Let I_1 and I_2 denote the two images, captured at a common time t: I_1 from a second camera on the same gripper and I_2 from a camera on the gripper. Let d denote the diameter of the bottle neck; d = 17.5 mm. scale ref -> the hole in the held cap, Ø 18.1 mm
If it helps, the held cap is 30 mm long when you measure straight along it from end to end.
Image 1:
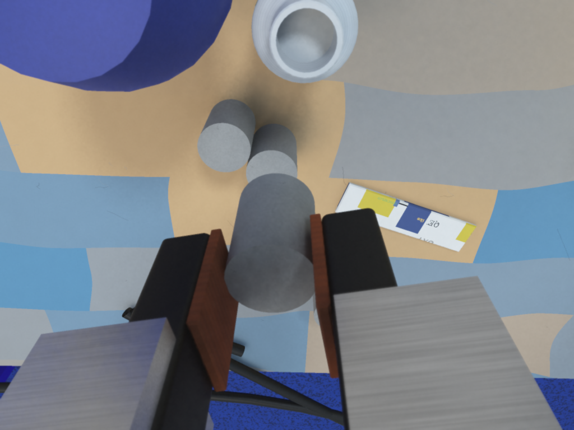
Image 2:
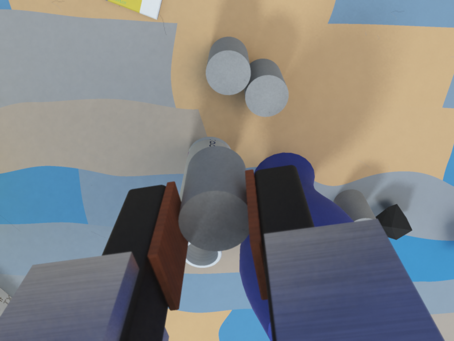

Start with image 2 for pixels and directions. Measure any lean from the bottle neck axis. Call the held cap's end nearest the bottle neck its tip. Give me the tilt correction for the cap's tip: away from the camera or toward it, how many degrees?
Toward the camera, 4°
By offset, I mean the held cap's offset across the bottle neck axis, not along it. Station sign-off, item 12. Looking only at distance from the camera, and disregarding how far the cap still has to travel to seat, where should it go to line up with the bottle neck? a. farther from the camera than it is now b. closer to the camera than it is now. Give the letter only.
a
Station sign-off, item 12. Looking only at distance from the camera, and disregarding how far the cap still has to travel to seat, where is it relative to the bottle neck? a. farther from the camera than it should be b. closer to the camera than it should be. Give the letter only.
b
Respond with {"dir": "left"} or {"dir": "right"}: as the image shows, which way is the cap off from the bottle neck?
{"dir": "right"}
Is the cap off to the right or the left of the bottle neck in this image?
The right
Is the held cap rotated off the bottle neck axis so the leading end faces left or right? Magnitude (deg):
1 deg left
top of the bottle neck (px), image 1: (306, 41)
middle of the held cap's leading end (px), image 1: (277, 205)
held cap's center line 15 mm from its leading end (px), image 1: (274, 239)
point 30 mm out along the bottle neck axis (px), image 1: (311, 75)
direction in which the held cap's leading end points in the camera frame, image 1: [0.03, -0.58, 0.81]
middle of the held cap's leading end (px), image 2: (216, 172)
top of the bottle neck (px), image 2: (201, 253)
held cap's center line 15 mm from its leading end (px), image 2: (216, 194)
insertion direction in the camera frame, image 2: [0.01, -0.53, 0.85]
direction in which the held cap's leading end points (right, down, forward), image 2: [-0.01, -0.47, 0.88]
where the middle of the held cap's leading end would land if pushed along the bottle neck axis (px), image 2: (217, 168)
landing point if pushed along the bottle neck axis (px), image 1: (277, 200)
